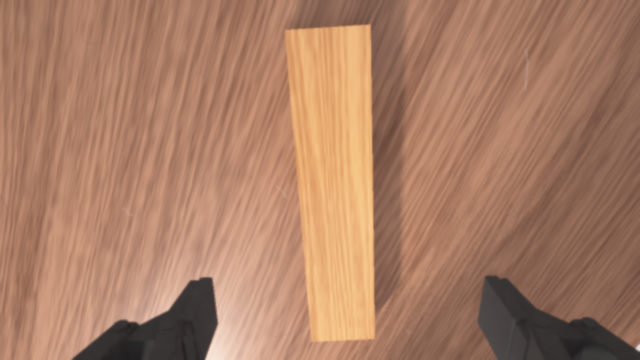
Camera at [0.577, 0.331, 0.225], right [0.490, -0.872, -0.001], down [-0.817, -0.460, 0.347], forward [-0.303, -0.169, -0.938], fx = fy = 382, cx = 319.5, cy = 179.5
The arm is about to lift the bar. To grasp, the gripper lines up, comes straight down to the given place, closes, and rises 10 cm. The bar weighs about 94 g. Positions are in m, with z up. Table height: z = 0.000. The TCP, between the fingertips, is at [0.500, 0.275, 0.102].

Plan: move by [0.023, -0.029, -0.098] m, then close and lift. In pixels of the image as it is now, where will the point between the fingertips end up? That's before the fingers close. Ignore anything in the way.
[397, 191]

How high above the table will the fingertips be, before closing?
0.004 m

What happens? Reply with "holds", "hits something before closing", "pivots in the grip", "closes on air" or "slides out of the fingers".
hits something before closing
